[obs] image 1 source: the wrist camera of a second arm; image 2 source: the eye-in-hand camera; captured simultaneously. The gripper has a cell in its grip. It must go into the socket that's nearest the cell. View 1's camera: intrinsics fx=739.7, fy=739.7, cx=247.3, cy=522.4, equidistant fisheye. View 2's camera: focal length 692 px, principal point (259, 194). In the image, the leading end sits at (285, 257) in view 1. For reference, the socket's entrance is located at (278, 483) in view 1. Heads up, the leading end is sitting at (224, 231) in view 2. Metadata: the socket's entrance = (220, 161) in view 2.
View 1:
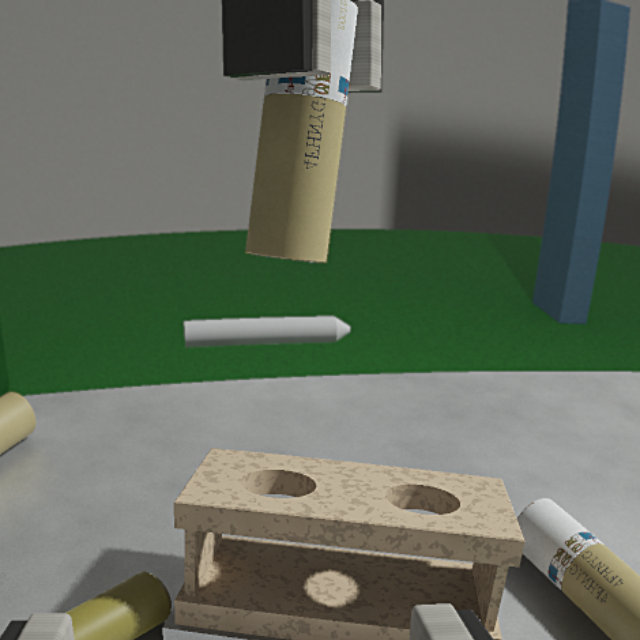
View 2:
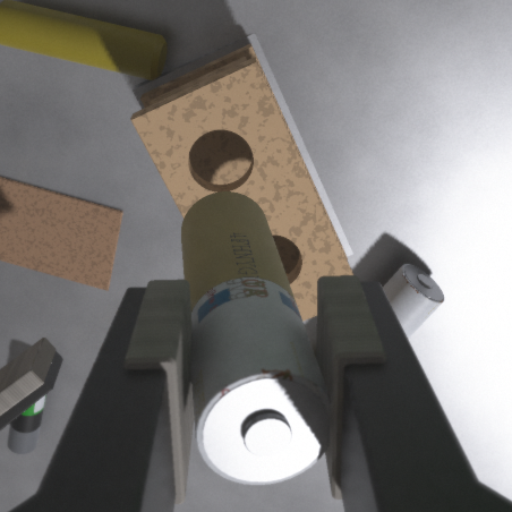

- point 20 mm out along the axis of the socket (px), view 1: (282, 415)
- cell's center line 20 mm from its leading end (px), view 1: (295, 182)
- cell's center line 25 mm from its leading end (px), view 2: (235, 282)
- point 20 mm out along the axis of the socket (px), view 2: (221, 181)
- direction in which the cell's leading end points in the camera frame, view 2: [-0.14, -0.38, 0.92]
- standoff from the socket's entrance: 62.5 mm
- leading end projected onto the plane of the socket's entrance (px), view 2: (222, 155)
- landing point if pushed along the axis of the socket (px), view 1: (273, 480)
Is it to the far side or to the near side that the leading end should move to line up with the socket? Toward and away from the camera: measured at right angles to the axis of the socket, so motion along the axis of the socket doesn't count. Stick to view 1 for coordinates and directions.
near side
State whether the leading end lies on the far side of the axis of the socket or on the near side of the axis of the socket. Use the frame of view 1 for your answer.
far side
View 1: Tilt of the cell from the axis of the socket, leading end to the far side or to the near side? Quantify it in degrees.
near side, 3°
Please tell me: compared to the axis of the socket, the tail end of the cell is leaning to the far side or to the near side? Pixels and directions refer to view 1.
far side
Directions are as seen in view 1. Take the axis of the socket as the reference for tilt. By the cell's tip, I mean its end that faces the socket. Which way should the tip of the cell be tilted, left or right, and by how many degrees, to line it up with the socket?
Right, 4 degrees
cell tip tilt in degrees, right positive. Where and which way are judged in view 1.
-4
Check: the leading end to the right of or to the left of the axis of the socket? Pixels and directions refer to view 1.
left
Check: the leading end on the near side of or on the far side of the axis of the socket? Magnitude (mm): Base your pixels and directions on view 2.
near side, 2.0 mm
